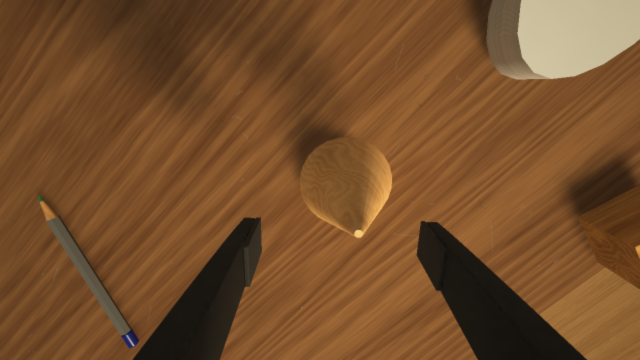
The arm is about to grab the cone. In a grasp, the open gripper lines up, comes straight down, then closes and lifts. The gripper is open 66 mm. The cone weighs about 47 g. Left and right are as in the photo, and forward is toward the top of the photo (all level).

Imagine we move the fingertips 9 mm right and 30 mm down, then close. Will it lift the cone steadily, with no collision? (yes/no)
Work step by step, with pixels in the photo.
Open fingertips: [289, 207] and [418, 210]
Their height above the table: 52 mm
Way in: clear.
The fingers overlap it by 23 mm from their tips.
Width at the pads: 20 mm
Once gripped, the pads press on it about 20° from head-on.
Weight: about 47 g
Center of mass: [348, 192], 2 mm horizontally from the middle of where it's gripped
The pads can hold that.
Answer: yes

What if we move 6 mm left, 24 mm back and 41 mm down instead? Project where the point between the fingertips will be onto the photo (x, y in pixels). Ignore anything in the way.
[323, 241]

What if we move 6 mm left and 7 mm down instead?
[326, 229]

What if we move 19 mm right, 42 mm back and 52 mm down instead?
[365, 259]

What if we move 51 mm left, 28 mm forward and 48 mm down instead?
[241, 148]

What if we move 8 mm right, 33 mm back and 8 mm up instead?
[359, 314]

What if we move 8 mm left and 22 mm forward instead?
[321, 186]

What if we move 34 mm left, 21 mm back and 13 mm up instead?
[255, 299]

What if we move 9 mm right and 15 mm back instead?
[361, 267]
